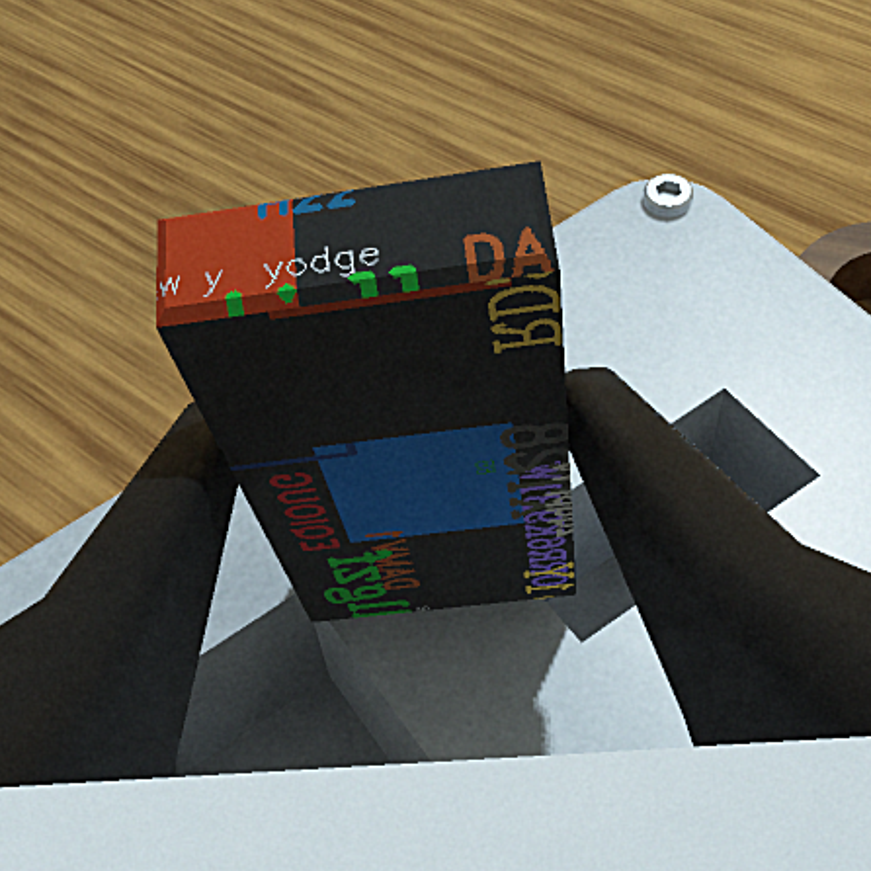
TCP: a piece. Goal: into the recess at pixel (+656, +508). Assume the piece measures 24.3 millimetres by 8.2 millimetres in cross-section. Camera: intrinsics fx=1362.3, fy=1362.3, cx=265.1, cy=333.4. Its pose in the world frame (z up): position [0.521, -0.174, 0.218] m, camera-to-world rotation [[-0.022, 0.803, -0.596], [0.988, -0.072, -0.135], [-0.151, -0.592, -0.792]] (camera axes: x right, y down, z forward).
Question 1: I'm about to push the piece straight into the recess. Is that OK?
No. Swing the piece's top 3° to the right and 5° away from the viewer, pivoting on its bottom. Turn it 31° anticlockwise, as seen from its top. Shift the piece 20.1 mm to the right and 9.0 mm away from the viewer. Then guide it straight in.
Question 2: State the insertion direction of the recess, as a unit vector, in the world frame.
[0.00, 0.00, -1.00]
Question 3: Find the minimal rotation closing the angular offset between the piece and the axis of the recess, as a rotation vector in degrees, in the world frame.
[-3, -5, 0]
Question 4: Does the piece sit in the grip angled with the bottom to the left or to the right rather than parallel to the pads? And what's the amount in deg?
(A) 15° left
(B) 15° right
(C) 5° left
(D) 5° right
D
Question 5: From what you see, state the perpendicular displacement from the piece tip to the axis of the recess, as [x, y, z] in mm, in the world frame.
[-6.4, 21.0, 0.0]
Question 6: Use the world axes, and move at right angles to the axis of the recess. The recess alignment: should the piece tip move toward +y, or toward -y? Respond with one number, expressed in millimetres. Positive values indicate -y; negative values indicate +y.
-21.0
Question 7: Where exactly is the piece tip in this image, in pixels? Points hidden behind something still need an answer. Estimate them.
(438, 570)
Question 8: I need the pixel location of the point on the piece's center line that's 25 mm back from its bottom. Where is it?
(405, 451)
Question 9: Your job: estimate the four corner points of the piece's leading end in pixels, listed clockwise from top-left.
(317, 551), (555, 524), (566, 590), (320, 616)
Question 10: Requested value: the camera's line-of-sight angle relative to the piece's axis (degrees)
22
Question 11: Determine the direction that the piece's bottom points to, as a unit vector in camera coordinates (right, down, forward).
[0.21, 0.52, 0.83]
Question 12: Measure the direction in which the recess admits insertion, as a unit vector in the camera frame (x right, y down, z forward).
[0.15, 0.59, 0.79]
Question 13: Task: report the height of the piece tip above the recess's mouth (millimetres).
2.1
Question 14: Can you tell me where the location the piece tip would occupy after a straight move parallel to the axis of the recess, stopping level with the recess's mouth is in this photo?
(439, 580)
